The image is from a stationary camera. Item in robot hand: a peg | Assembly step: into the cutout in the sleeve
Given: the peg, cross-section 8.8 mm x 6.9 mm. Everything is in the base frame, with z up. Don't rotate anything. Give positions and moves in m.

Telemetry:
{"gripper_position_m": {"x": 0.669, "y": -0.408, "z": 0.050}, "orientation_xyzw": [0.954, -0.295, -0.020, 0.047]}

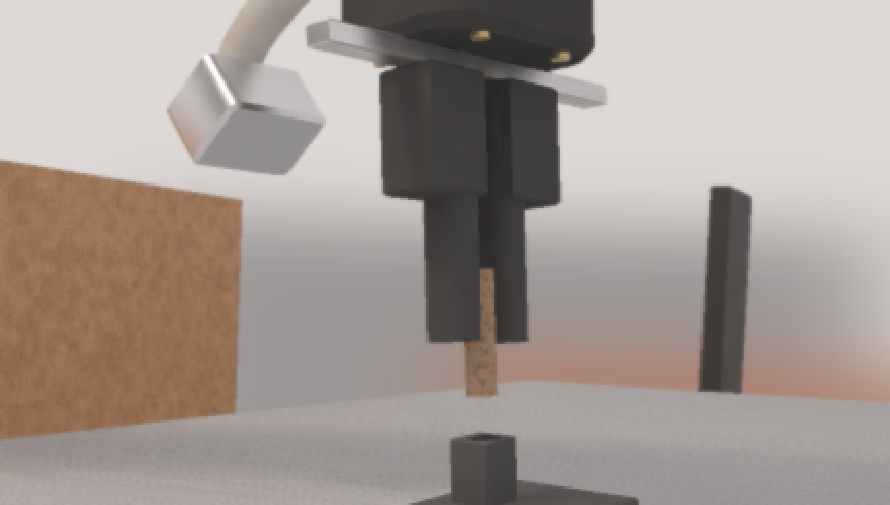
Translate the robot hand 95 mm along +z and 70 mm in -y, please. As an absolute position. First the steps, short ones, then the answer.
Now at {"x": 0.669, "y": -0.408, "z": 0.050}
Move by {"x": 0.000, "y": -0.070, "z": 0.095}
x: 0.669 + 0.000 = 0.669
y: -0.408 - 0.070 = -0.478
z: 0.050 + 0.095 = 0.145
Answer: {"x": 0.669, "y": -0.478, "z": 0.145}
